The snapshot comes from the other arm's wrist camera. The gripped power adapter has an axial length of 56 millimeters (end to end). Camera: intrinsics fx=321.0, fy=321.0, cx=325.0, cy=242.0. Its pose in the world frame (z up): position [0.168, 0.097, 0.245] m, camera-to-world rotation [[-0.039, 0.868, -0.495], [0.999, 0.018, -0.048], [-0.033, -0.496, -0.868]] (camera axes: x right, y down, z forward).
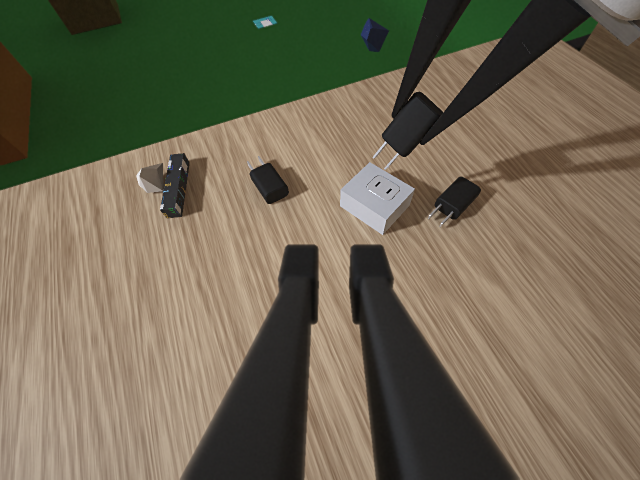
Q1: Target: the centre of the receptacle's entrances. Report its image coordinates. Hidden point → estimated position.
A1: (383, 187)
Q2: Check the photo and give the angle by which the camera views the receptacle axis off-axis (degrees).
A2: 40°
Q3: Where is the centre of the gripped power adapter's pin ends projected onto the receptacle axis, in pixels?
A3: (389, 155)
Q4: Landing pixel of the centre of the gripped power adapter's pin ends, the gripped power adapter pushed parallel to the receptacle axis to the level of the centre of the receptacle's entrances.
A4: (374, 194)
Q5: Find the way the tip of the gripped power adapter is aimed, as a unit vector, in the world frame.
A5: [0.19, -0.52, -0.83]
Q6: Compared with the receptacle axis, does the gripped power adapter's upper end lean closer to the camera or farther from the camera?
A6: farther
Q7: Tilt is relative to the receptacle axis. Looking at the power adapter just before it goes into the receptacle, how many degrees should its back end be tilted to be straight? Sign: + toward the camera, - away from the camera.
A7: +19°
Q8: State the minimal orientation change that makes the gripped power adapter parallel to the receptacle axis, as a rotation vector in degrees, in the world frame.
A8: [32, 11, 0]
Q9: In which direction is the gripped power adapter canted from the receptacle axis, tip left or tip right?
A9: left
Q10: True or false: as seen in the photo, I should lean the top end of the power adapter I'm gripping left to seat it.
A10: True
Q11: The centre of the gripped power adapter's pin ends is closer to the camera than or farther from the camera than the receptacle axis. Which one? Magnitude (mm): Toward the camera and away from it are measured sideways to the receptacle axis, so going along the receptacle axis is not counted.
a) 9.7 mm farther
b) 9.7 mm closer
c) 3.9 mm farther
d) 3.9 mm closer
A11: b
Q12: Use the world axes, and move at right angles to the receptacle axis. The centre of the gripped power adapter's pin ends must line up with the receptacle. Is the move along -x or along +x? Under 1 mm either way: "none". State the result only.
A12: -x
